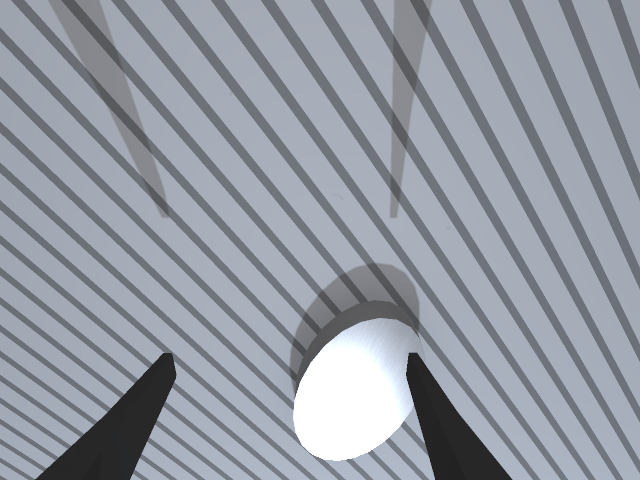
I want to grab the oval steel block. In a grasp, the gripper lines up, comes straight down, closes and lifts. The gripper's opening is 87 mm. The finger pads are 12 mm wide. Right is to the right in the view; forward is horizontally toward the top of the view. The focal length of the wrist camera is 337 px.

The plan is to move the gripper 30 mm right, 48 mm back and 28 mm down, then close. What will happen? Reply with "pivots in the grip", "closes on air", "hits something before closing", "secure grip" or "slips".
secure grip
